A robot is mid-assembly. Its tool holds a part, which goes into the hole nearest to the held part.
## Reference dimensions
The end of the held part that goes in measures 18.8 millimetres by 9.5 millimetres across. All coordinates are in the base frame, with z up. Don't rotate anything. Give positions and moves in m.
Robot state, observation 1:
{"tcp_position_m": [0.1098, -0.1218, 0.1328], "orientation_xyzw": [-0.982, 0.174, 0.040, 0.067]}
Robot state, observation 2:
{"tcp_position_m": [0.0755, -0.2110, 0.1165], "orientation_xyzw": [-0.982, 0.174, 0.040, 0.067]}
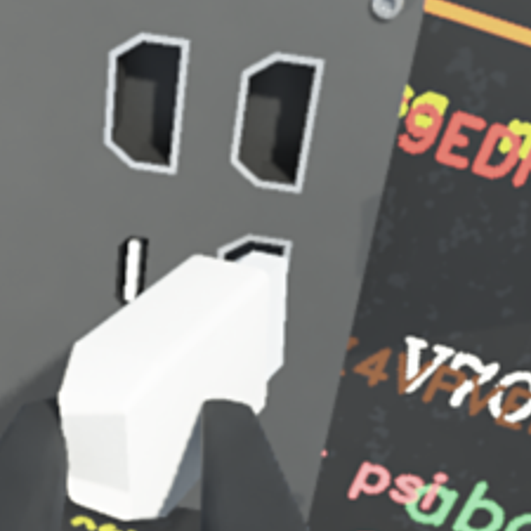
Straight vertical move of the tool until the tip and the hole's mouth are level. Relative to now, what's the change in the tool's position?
[0.0000, 0.0000, -0.0133]
